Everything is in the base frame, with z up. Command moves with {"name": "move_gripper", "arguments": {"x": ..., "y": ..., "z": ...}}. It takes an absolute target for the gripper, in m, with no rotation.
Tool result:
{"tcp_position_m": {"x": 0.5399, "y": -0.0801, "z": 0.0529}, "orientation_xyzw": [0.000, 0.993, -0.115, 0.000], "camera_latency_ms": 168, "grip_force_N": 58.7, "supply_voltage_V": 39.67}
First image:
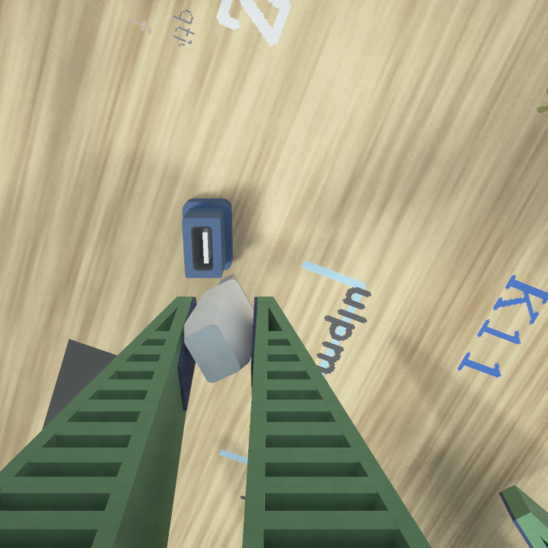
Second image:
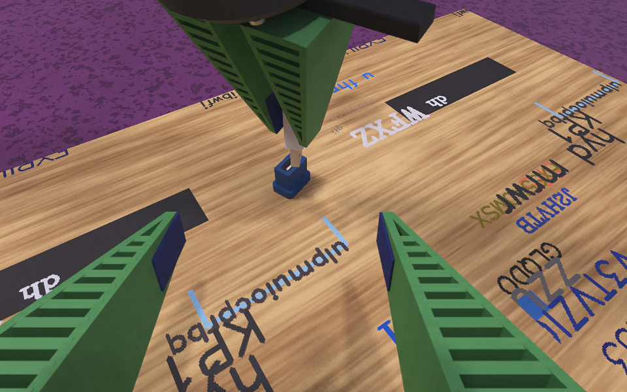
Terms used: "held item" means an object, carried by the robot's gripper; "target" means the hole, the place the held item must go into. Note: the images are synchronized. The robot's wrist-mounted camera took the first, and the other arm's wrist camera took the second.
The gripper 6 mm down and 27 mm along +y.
{"name": "move_gripper", "arguments": {"x": 0.5399, "y": -0.0531, "z": 0.0469}}

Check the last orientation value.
[0.000, 0.993, -0.115, 0.000]
